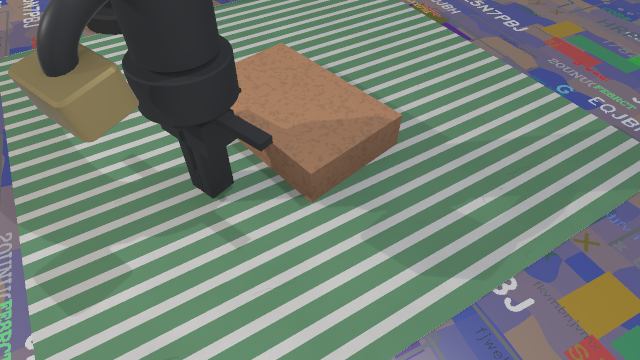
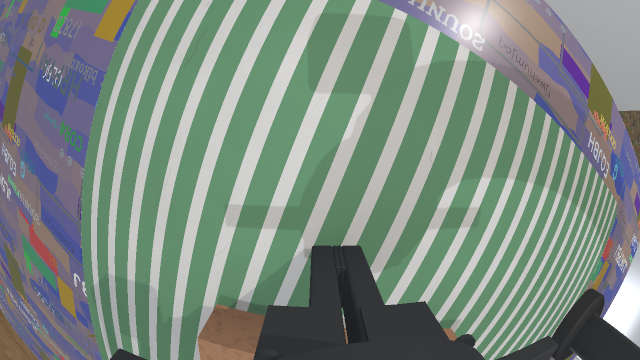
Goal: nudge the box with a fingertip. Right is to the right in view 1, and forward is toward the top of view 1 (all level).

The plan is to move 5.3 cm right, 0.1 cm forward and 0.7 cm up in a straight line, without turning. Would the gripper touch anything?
Yes
